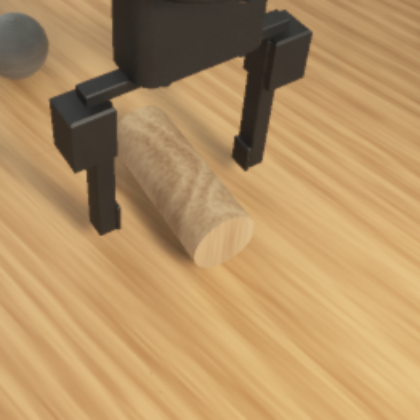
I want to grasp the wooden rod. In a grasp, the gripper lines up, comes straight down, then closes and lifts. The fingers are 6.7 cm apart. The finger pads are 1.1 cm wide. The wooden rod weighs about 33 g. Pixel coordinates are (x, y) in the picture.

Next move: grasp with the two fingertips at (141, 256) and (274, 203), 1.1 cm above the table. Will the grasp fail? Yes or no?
No
